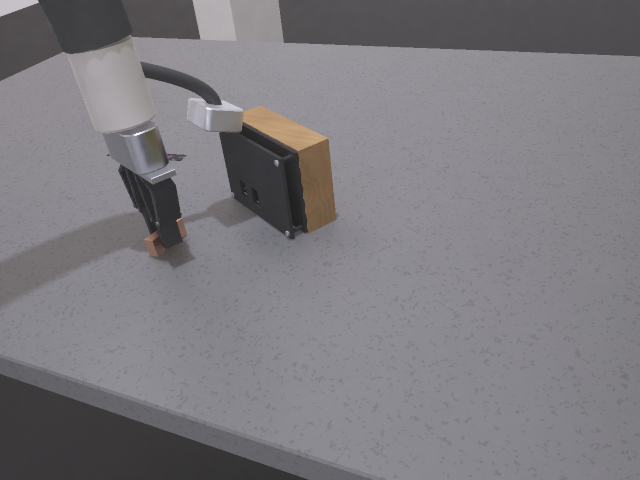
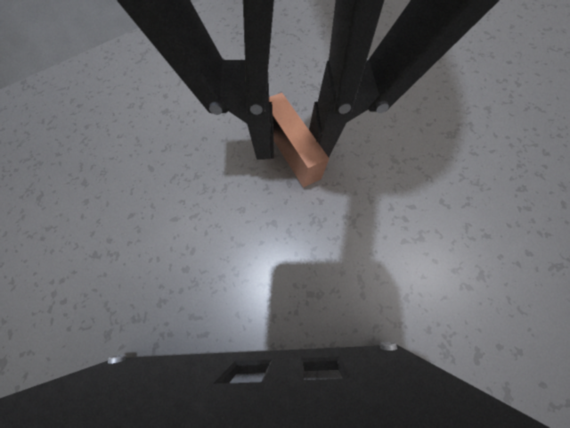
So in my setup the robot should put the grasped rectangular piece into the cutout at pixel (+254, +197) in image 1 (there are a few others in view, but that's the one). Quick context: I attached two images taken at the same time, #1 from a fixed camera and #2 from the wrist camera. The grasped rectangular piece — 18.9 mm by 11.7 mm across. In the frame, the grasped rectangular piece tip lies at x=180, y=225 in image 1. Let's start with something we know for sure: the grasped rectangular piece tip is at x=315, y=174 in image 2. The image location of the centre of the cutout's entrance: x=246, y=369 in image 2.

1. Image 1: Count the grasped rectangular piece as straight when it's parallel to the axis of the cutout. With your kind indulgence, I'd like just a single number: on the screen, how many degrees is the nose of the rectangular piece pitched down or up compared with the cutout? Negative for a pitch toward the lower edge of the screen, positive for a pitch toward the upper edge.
+11°
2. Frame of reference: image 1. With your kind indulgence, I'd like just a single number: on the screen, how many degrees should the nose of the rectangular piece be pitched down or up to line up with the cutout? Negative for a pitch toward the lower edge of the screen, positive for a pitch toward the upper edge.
-11°
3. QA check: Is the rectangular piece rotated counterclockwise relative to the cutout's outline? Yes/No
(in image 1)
Yes
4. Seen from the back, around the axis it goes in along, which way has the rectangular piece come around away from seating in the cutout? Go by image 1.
Counterclockwise
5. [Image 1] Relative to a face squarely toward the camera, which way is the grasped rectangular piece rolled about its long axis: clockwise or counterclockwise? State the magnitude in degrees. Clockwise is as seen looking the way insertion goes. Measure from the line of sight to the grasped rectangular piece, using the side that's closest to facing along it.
clockwise, 32°
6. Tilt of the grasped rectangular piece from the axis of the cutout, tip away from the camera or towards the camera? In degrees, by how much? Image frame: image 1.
away, 22°
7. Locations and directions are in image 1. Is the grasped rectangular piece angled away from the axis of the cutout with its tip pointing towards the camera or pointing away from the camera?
away
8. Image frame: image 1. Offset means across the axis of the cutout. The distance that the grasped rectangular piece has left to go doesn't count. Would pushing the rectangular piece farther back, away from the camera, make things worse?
Yes
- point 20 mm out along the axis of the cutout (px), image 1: x=239, y=204
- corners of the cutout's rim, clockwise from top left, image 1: x=250, y=187, x=256, y=191, x=259, y=206, x=253, y=202
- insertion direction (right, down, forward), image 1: [0.79, -0.41, 0.45]
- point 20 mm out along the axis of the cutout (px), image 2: x=247, y=303
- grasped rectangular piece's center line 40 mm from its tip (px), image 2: x=278, y=119
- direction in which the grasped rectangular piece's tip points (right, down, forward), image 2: [0.47, 0.83, -0.30]
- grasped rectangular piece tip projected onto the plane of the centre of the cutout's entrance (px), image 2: x=337, y=353
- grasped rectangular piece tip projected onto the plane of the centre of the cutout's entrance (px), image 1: x=242, y=197
